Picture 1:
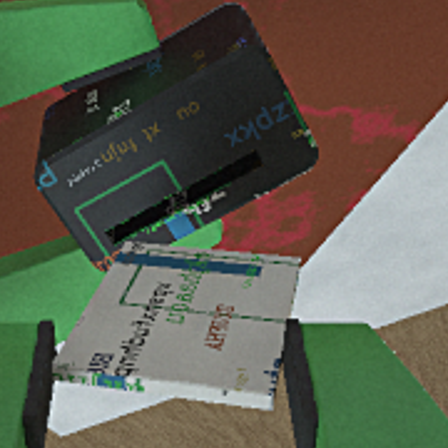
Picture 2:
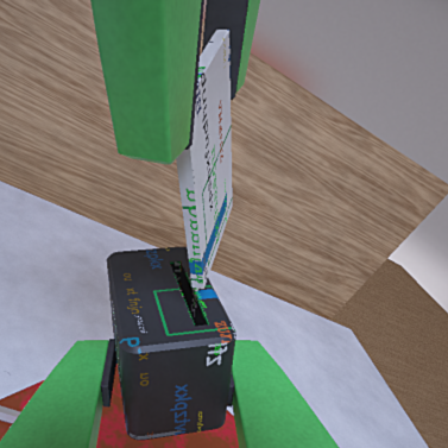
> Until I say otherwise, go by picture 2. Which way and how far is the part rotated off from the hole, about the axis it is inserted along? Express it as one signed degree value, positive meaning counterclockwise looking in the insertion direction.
-29°
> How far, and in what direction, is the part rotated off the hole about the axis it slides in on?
29 degrees clockwise
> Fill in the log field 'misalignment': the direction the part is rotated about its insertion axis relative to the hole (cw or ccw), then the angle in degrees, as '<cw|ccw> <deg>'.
cw 29
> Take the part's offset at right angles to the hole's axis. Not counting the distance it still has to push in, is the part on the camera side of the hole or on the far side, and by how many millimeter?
On the far side, 2 mm.
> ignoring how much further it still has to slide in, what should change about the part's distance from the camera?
make it closer
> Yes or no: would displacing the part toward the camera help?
Yes
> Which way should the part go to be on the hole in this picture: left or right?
left
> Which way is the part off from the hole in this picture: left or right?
right
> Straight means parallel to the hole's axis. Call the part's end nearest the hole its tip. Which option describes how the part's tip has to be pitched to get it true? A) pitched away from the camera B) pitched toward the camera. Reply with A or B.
B
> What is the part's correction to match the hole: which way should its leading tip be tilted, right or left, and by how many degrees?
Left, 7 degrees
